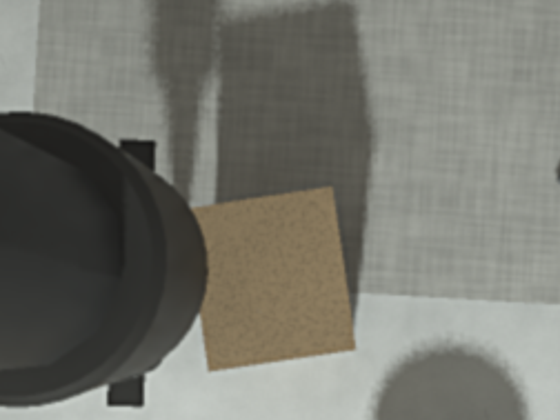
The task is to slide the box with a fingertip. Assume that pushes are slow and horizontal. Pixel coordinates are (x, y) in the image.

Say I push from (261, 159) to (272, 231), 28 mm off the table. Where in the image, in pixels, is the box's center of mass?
(277, 281)

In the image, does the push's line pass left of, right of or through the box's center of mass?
Through it

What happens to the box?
It slides along with almost no turn.
